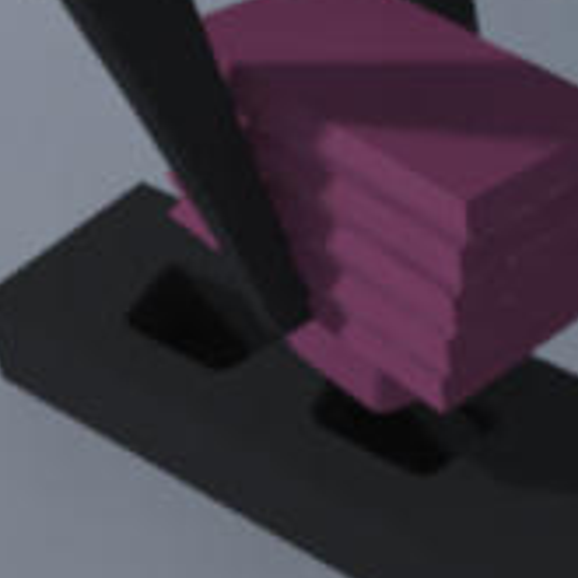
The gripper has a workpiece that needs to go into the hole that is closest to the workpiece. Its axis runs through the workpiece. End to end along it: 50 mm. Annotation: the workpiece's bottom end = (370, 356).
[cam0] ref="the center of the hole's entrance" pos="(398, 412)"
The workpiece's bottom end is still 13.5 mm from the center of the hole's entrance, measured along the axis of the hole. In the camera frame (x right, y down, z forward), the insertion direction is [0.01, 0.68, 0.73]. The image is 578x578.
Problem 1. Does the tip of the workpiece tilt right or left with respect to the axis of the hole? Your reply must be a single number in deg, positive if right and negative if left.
-3

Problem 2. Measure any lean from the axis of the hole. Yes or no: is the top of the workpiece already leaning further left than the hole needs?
no

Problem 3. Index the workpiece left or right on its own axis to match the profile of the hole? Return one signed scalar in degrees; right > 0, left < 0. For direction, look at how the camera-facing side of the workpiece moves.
+11

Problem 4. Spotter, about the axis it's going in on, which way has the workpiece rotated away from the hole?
Clockwise

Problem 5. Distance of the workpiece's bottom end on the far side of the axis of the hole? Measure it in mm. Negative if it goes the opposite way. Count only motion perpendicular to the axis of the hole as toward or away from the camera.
0

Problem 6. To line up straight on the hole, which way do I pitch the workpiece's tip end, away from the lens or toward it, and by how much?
Away from the lens, 2°

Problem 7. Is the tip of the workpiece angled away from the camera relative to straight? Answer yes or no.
no

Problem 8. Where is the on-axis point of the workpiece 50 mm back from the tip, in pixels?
(391, 67)

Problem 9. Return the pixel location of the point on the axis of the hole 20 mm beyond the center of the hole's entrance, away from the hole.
(401, 324)

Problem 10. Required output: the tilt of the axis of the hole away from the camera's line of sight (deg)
43 deg

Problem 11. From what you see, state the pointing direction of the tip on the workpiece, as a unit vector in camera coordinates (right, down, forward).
[-0.04, 0.70, 0.71]

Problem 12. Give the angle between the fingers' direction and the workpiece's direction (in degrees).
27 deg

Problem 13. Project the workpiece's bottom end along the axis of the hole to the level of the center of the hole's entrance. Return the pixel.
(369, 413)
